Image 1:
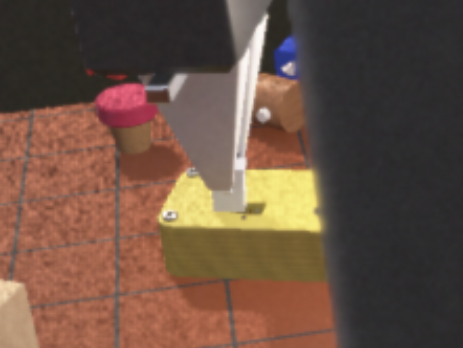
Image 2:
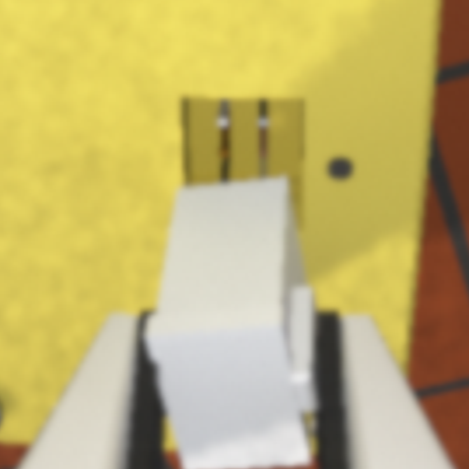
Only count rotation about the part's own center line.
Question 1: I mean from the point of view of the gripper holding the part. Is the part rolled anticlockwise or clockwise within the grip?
anticlockwise
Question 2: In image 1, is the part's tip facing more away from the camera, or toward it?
away
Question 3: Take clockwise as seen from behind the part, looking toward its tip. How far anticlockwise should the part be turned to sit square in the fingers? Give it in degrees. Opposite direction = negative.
-9
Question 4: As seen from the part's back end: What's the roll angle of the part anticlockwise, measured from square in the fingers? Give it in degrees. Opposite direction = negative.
9
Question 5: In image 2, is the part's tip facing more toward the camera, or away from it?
away
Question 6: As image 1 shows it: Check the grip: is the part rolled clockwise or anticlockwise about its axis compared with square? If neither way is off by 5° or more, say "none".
anticlockwise
